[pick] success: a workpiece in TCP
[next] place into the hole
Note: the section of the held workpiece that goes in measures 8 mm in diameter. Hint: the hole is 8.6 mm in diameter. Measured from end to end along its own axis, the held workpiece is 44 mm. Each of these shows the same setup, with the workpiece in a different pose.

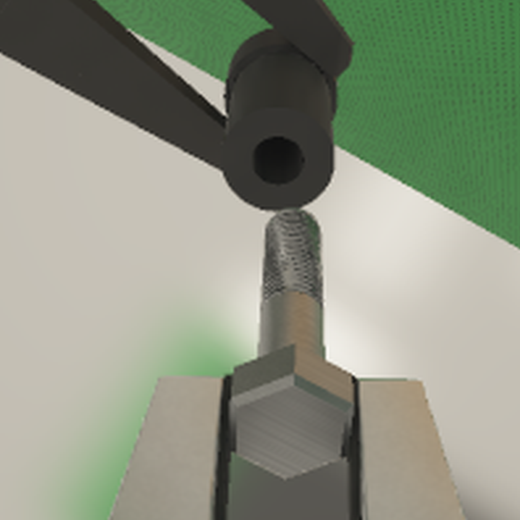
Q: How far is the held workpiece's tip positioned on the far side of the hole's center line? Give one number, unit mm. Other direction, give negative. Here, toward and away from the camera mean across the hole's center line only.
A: 0.5
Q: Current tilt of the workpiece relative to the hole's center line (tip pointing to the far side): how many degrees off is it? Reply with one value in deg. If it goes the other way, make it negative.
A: 0
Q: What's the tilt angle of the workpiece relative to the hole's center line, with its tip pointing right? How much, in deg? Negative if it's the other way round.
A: 0
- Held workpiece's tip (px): (293, 231)

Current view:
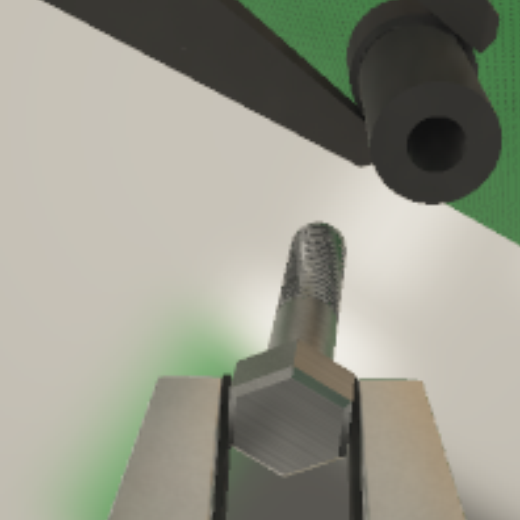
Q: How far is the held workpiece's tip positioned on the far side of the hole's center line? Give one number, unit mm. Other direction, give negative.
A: 11.2
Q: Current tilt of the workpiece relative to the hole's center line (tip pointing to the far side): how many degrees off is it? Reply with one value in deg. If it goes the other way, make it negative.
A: 5
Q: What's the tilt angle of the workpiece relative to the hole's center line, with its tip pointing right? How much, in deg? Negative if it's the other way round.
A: 4
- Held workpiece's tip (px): (319, 246)

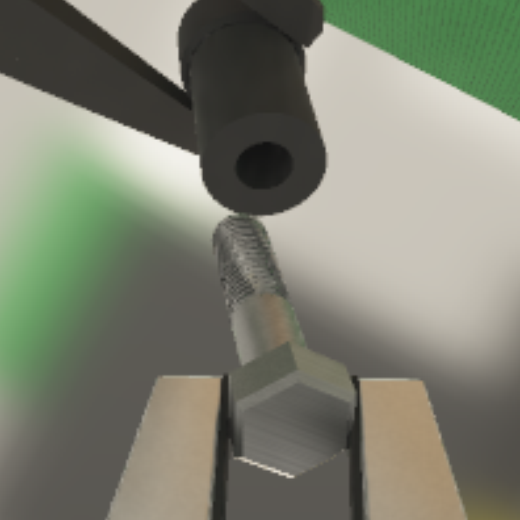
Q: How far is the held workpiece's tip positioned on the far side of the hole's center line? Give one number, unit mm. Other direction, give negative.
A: 4.3
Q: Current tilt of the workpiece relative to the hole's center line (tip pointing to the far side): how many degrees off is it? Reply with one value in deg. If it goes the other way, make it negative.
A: 12
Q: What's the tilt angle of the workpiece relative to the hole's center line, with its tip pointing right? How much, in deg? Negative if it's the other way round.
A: -4
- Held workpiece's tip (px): (239, 237)

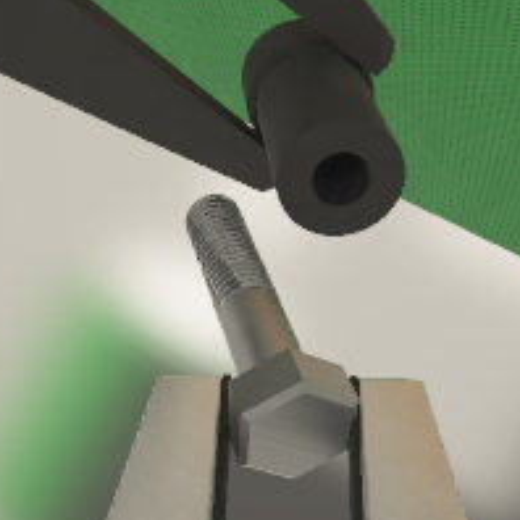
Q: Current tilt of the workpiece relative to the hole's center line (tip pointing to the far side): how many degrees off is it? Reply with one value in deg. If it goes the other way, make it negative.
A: -4
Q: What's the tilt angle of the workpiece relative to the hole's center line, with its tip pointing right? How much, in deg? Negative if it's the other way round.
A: -7
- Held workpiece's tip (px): (212, 217)

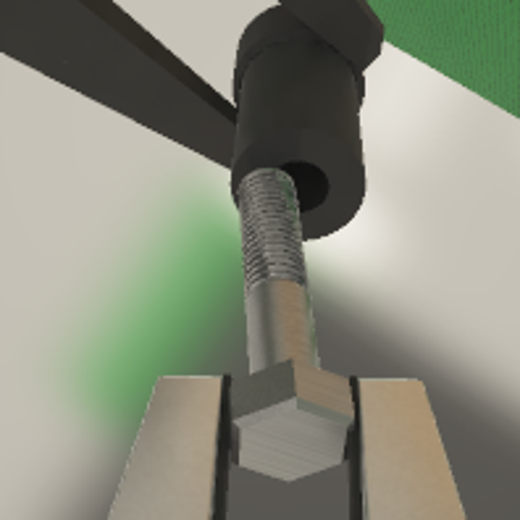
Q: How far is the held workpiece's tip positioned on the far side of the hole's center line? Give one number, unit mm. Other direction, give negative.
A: 0.1
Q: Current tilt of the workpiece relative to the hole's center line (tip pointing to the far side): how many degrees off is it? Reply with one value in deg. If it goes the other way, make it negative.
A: -4
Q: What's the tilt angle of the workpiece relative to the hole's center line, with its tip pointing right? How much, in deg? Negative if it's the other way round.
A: -5
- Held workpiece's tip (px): (266, 189)

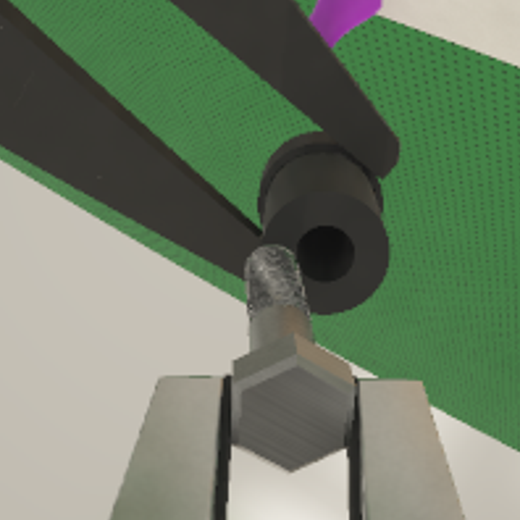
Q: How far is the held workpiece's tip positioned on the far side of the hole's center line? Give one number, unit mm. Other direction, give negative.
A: 2.1
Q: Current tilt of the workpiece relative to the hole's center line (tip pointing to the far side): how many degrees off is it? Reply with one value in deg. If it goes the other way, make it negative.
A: -3
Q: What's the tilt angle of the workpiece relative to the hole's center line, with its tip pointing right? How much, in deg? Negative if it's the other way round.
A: -4
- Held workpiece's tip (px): (271, 269)

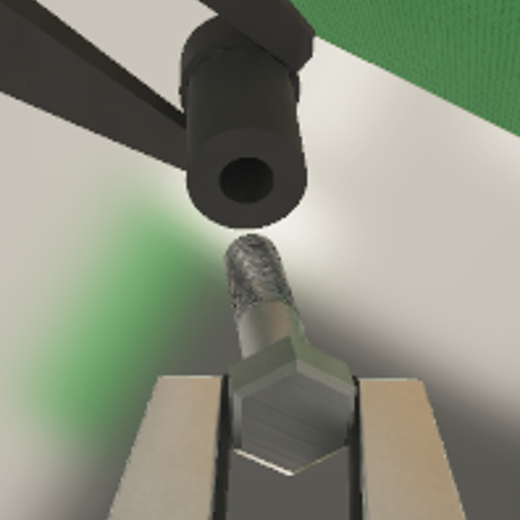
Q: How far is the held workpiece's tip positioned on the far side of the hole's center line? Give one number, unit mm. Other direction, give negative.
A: 3.8
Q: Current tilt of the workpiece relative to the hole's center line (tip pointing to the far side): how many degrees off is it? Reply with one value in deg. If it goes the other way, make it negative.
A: 15
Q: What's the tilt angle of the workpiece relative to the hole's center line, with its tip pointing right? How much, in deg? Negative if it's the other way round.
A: -4
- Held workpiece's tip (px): (251, 258)

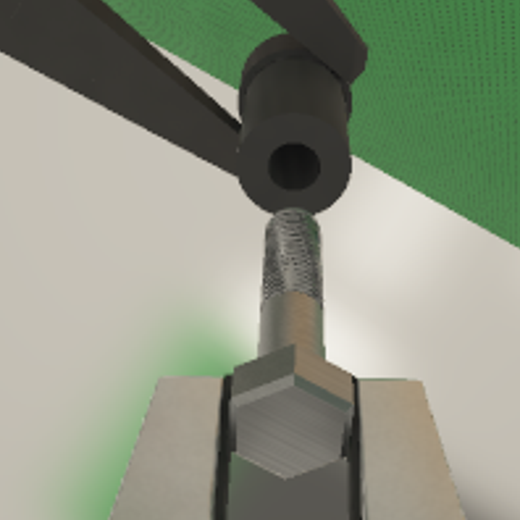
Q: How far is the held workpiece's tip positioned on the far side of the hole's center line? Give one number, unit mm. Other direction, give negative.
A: 0.0
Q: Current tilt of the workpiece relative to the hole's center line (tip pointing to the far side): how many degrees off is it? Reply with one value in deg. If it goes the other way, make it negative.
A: 0
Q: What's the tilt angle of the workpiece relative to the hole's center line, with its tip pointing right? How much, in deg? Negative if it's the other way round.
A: 0
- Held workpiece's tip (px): (293, 231)
